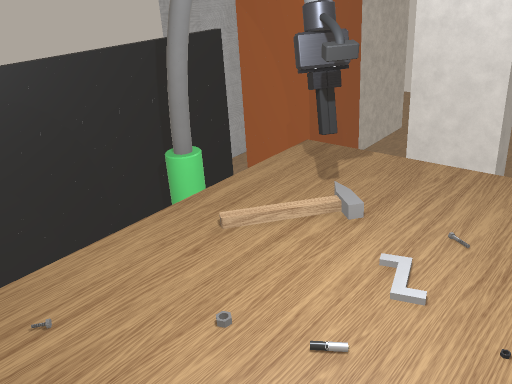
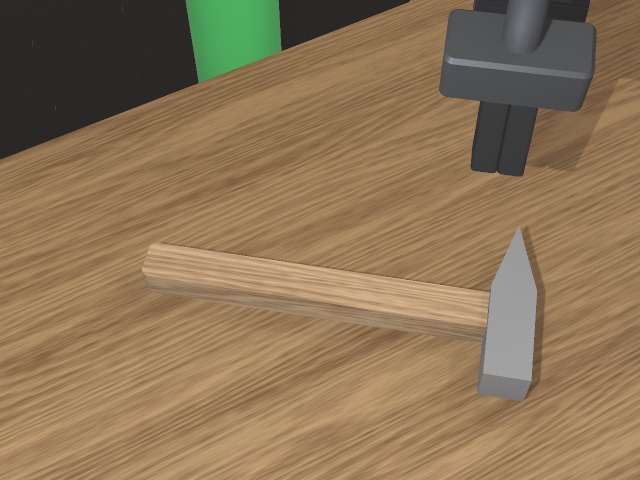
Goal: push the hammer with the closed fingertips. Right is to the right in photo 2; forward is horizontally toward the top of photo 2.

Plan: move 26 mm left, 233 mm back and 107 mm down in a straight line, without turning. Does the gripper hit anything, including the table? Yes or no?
No
